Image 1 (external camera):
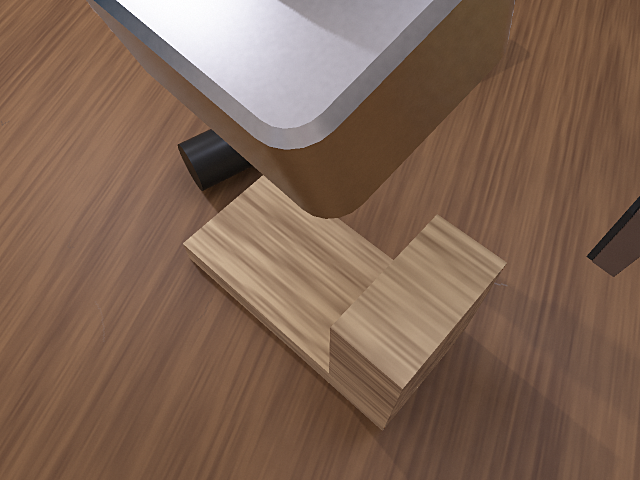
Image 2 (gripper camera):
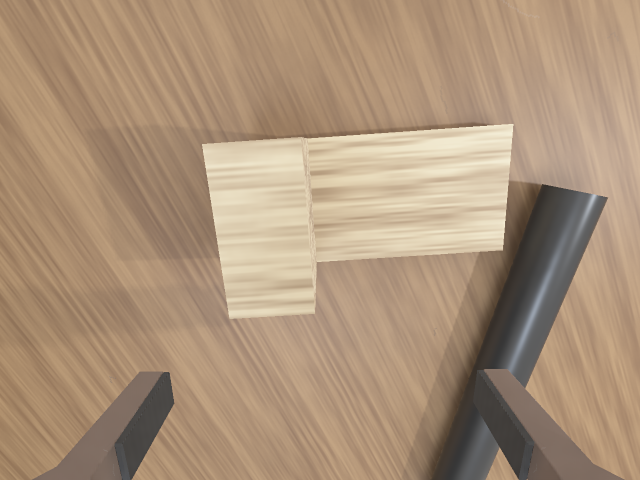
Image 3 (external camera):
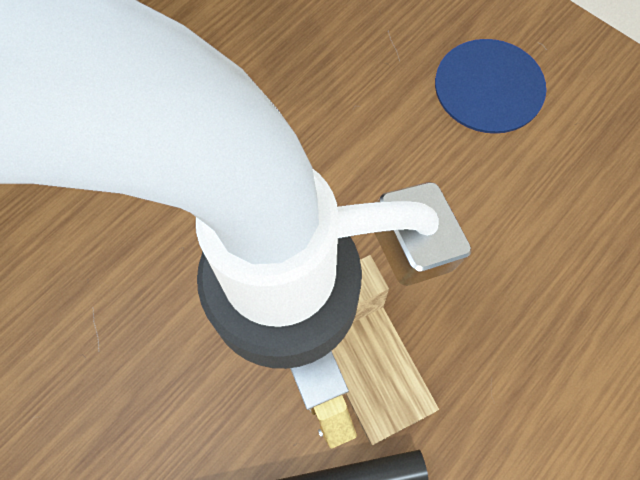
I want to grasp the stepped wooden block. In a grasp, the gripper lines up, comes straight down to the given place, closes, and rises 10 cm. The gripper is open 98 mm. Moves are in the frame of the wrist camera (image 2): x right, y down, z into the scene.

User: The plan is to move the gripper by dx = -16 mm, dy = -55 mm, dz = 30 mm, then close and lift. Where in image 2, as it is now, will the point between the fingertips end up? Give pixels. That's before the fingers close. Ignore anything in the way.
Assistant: [284, 221]

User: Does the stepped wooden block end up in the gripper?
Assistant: Yes.

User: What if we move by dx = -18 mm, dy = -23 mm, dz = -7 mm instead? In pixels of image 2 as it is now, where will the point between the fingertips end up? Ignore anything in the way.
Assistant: [266, 319]

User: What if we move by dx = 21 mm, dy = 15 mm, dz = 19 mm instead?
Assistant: [376, 405]
